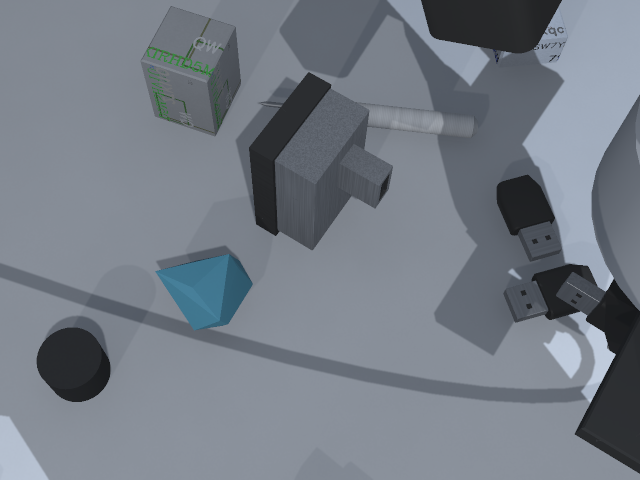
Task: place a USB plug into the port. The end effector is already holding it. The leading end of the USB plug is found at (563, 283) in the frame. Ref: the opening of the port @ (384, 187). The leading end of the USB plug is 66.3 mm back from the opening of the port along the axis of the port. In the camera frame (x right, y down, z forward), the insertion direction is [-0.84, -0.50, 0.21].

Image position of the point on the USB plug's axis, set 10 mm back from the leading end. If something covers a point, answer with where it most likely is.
(591, 300)
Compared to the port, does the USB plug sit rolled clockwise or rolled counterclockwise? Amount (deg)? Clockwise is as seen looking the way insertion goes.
1 degree clockwise
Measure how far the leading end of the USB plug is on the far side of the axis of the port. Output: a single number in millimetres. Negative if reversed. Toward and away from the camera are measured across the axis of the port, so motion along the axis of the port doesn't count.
0.3
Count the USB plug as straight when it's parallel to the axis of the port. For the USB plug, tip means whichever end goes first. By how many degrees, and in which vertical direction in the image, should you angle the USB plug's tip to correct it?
2° down
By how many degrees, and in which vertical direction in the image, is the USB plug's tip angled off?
2° up
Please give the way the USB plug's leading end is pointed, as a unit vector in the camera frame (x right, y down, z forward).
[-0.82, -0.53, 0.20]
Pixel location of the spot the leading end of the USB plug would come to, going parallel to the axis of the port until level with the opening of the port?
(386, 183)
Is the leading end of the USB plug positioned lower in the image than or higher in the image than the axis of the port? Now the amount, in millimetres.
1.8 mm higher
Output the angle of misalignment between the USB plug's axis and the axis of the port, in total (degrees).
2
